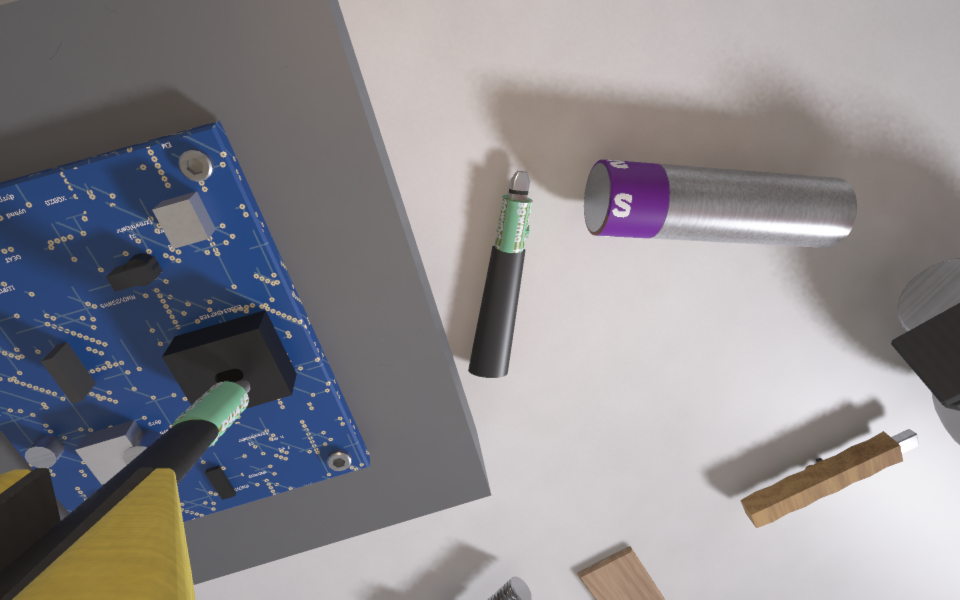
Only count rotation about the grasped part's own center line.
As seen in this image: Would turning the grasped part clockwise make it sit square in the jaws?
yes

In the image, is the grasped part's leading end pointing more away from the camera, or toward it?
away
